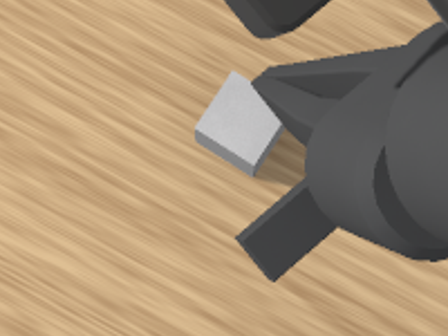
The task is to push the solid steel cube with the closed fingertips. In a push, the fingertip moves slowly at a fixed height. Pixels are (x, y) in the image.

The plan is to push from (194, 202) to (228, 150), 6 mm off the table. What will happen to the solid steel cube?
It slides along with almost no turn.
